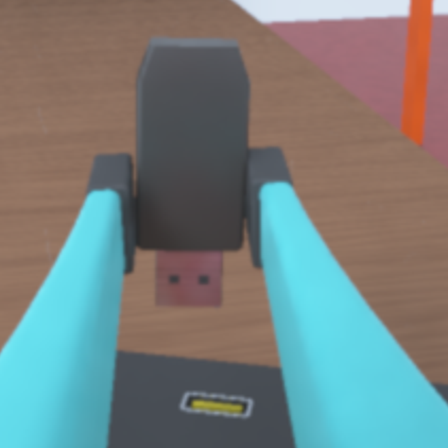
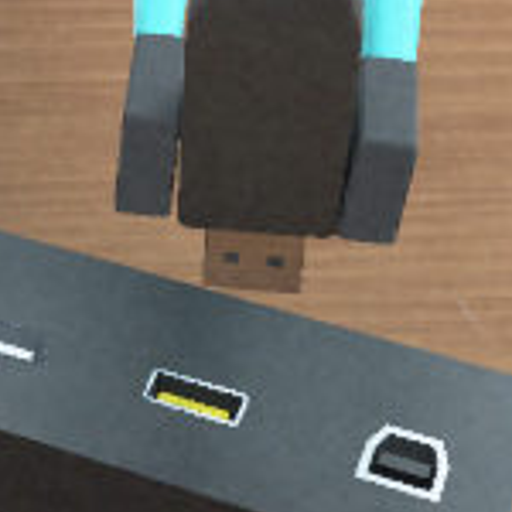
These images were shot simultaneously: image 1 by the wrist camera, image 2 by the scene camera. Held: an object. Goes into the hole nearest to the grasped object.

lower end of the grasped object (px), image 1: (188, 301)
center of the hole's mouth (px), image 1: (216, 404)
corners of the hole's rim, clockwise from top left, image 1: (188, 394), (250, 400), (246, 415), (182, 408)
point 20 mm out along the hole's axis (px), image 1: (216, 312)
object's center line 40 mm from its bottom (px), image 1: (192, 89)
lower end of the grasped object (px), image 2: (251, 278)
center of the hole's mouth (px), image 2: (195, 397)
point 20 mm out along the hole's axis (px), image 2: (207, 295)
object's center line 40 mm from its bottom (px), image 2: (273, 29)
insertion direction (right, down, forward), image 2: [0.06, 0.70, 0.71]
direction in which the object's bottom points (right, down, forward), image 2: [0.10, 0.70, 0.71]
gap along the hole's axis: 23.0 mm
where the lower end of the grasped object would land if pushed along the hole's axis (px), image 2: (234, 396)
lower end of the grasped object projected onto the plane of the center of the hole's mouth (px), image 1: (189, 408)
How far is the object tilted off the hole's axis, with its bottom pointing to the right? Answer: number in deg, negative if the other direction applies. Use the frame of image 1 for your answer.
-2.0
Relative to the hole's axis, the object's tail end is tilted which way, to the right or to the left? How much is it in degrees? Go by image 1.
right, 2.0°
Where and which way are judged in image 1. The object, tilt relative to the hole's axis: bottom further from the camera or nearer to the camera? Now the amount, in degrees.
nearer, 0.4°
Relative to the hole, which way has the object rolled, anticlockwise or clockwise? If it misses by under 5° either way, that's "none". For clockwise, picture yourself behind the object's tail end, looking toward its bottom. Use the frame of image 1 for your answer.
anticlockwise
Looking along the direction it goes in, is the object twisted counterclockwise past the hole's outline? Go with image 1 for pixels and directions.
Yes.
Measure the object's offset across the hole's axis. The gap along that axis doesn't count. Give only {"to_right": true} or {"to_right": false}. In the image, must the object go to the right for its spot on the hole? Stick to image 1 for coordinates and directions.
{"to_right": true}
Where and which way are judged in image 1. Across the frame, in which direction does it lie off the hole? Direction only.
left
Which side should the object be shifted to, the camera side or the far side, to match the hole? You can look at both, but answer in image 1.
The far side, 1.0 mm.
